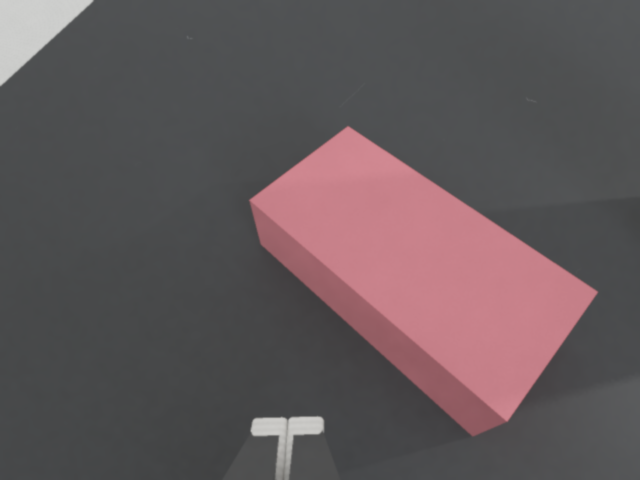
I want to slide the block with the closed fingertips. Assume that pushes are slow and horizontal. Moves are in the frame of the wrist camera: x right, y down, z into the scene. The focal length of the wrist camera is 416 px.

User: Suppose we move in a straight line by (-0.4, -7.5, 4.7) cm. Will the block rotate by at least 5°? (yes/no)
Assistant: yes

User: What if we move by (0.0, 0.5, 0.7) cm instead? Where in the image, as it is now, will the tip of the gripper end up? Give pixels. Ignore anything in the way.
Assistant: (291, 449)

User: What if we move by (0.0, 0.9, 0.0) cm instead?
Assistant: (289, 475)

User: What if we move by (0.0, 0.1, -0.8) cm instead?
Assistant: (287, 463)

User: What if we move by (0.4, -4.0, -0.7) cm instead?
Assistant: (301, 304)
